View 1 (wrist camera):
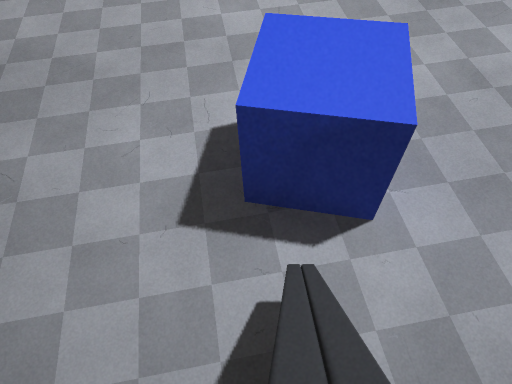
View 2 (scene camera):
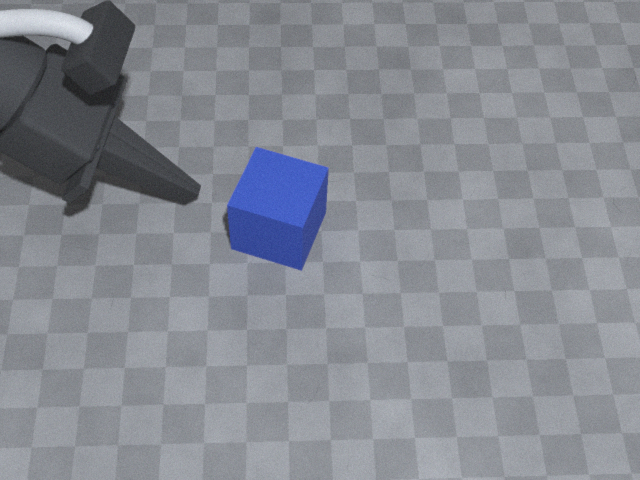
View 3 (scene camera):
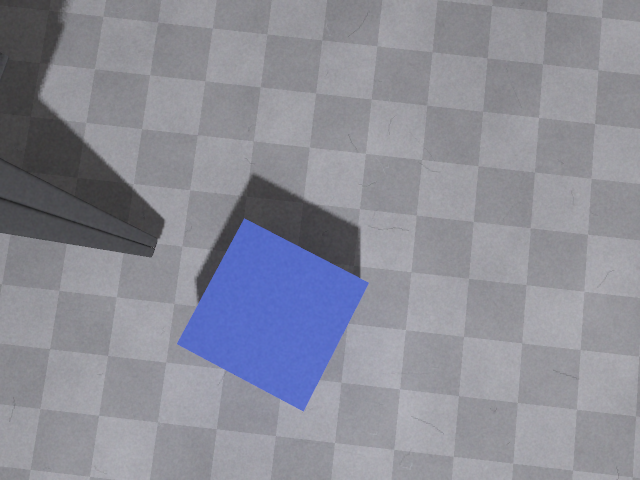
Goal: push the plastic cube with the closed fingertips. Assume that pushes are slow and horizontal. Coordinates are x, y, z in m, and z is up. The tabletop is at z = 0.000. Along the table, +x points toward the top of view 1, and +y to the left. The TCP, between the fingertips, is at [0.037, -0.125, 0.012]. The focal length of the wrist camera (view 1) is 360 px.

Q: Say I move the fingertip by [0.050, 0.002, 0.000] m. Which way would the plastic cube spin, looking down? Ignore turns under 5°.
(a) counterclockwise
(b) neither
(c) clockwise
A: c

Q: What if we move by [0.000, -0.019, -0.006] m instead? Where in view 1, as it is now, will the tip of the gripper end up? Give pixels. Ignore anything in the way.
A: [359, 295]

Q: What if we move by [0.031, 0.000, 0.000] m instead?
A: [293, 201]
